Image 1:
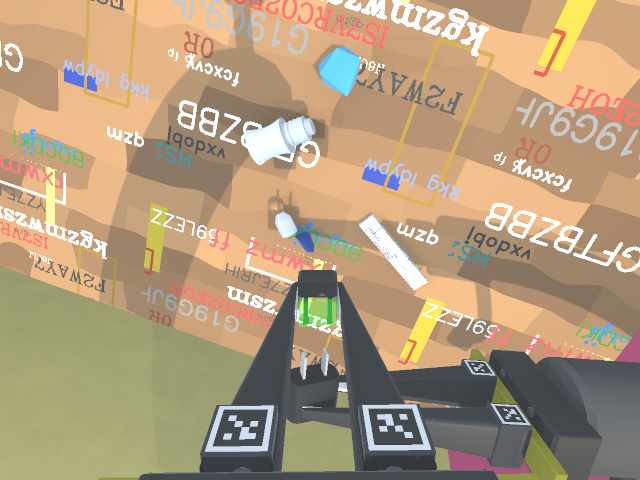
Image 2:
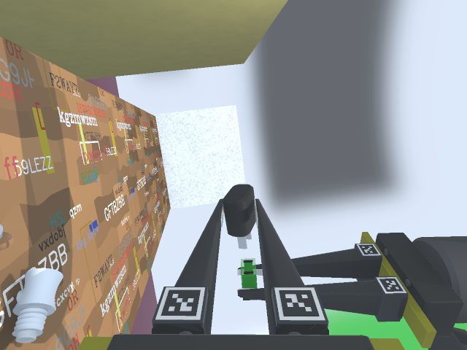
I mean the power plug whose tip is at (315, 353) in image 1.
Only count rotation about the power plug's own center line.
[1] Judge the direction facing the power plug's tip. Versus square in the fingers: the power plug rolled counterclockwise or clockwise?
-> counterclockwise
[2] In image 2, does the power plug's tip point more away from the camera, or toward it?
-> away
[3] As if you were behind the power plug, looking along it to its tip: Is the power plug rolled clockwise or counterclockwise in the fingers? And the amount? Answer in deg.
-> clockwise, 18 deg
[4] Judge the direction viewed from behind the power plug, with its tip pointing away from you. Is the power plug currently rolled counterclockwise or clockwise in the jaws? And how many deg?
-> clockwise, 18 deg
